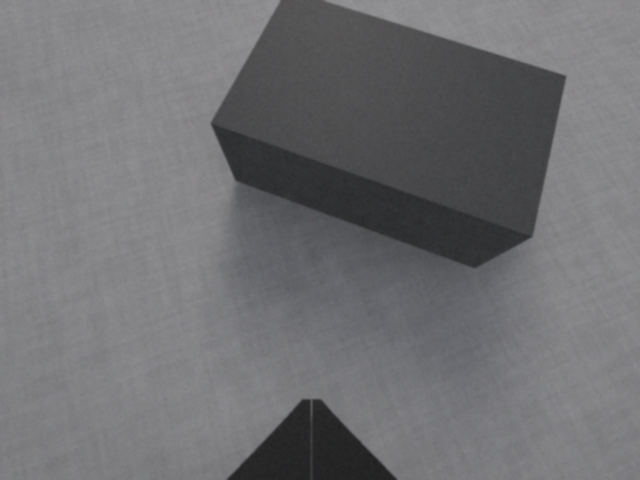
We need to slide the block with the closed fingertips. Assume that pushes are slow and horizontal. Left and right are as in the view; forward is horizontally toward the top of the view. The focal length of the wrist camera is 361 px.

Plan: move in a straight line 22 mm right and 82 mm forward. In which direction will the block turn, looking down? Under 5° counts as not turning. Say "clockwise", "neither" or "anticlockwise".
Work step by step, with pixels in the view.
The push goes from [311, 406] to [370, 175].
In the view, it goes mostly up.
The center of mass is at [383, 133]. Projected to the push's height, it's at [377, 154].
The push's line passes through the center of mass.
Pushing up, through the center of mass, slides it with almost no turn.
Answer: neither
